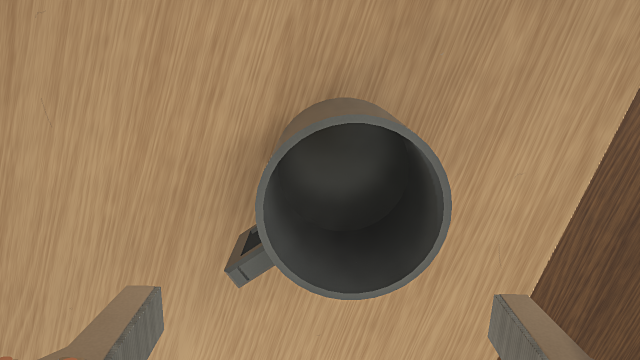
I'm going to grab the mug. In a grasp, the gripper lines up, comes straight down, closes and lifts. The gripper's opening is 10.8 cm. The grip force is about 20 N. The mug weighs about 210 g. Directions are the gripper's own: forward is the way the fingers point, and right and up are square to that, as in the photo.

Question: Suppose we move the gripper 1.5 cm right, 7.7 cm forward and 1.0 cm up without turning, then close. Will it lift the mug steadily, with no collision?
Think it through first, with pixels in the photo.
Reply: Open fingertips: (246, 204) and (464, 209)
Their height above the table: 5.3 cm
Way in: clear.
The fingers overlap it by 2.5 cm from their tips.
Width at the pads: 8.4 cm
Once gripped, the pads press on it head-on.
Weight: about 210 g
Center of mass: (337, 189), 0.4 cm horizontally from the middle of where it's gripped
The pads can hold that.
Answer: Yes.
